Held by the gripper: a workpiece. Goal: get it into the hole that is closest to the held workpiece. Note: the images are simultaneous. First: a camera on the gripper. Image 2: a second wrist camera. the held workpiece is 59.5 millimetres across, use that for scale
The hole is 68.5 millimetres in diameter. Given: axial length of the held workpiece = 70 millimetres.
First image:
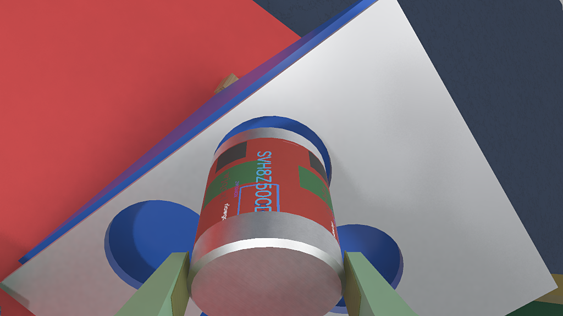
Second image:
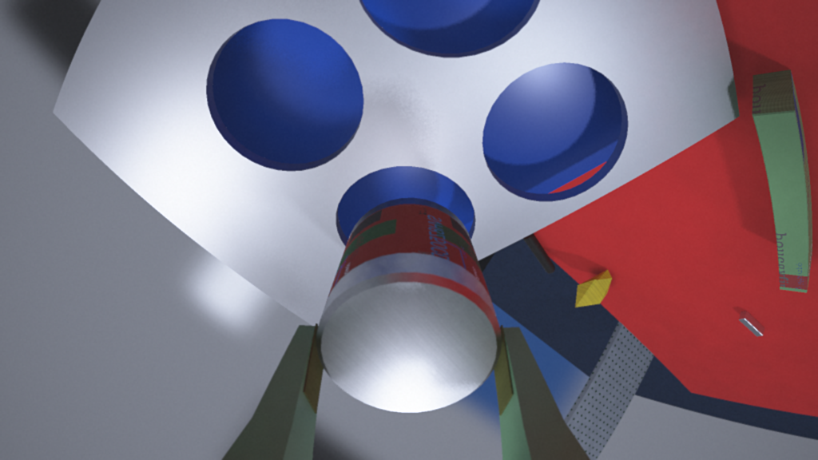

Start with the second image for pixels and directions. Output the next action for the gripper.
Swing the workpiece's back end 18° away from the camera, pivoting on its leading end. Shift the workpiece 6.9 mm toward the camera. Then push it straight in.
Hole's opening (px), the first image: [271, 174]
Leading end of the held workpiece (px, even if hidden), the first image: [267, 172]
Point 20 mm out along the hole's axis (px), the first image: [272, 189]
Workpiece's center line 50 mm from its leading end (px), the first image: [267, 250]
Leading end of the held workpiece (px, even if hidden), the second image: [409, 256]
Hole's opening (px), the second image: [405, 226]
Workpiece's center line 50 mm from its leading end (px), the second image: [409, 320]
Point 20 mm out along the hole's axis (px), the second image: [404, 255]
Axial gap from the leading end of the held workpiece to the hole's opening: 13.9 mm
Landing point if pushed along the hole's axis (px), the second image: [409, 236]
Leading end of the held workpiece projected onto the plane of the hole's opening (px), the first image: [268, 163]
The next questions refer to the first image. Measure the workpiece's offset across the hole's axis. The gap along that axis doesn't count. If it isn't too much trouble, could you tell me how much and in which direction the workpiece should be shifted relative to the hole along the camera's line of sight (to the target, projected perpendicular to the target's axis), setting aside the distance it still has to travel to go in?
6.9 mm away from the camera
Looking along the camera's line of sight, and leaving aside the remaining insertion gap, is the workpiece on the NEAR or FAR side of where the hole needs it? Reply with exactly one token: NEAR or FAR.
NEAR
